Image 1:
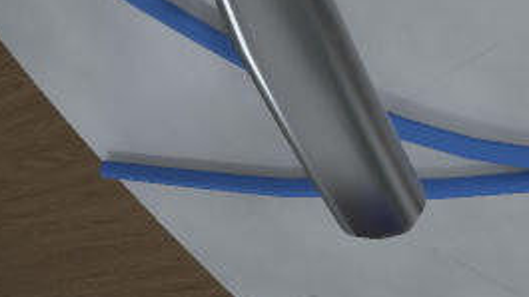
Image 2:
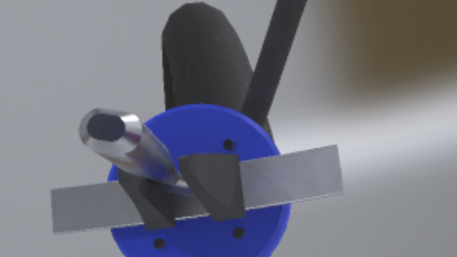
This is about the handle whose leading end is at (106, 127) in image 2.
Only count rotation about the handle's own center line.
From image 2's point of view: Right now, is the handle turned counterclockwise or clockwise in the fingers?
Clockwise
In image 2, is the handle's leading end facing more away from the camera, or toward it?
Toward
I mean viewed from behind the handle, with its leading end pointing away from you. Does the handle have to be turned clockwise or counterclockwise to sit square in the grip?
Clockwise
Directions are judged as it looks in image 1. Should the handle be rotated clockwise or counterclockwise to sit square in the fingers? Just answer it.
Clockwise
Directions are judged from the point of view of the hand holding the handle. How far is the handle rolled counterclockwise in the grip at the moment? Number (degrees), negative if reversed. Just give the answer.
17
